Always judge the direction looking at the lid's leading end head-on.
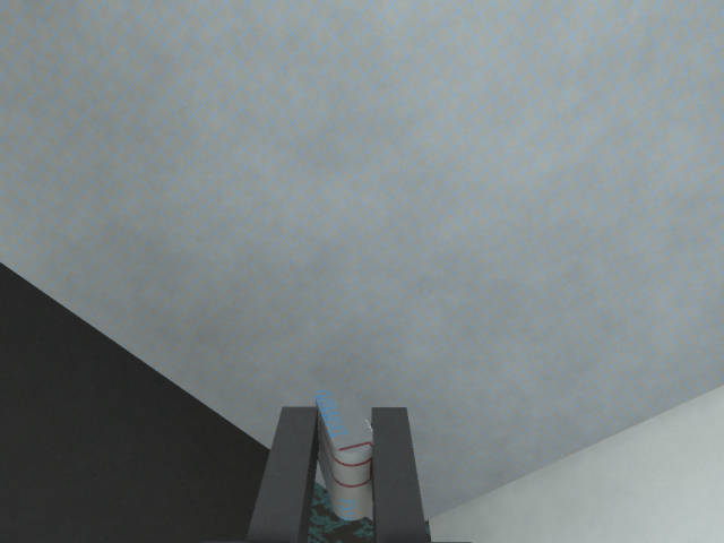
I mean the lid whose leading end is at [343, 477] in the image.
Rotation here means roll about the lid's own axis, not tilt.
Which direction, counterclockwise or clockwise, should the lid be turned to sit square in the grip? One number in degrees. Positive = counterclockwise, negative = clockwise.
19
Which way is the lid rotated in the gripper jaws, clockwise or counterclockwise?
clockwise
